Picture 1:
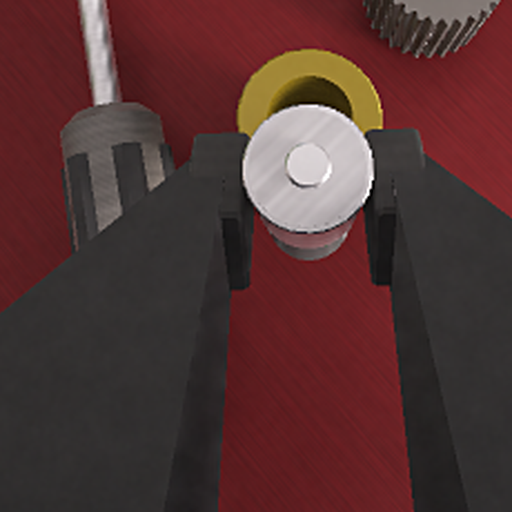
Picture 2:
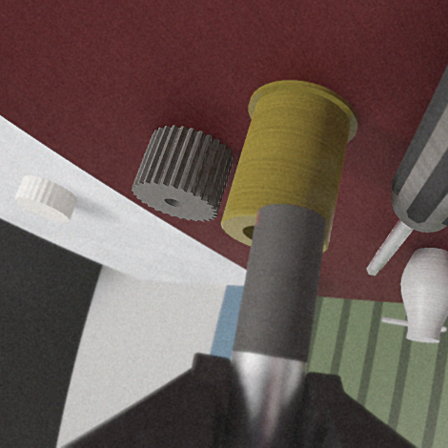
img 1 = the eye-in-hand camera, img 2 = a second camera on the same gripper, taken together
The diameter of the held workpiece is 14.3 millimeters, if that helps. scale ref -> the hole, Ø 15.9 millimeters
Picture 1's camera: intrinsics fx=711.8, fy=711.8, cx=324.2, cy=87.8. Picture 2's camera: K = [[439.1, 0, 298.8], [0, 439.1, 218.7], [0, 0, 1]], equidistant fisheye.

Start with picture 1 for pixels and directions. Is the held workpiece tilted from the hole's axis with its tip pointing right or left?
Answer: right

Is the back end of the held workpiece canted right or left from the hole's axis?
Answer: left

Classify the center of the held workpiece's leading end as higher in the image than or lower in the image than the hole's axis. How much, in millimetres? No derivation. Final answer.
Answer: 19 mm lower

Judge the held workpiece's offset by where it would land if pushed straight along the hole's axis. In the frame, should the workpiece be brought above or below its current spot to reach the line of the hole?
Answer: Above

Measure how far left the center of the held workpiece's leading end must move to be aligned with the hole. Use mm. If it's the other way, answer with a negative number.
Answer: 0
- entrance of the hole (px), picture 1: x=310, y=116
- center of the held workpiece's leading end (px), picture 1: x=309, y=218
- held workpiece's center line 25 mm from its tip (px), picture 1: x=308, y=198
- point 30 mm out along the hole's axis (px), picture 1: x=322, y=62
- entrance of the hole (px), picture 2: x=273, y=238
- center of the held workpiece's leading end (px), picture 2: x=292, y=216
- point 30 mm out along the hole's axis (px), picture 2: x=245, y=359
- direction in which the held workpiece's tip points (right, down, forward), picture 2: [0.14, -0.92, 0.36]
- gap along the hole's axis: 1 mm
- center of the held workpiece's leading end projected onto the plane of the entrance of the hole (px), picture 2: x=292, y=214
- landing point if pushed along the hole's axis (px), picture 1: x=308, y=219
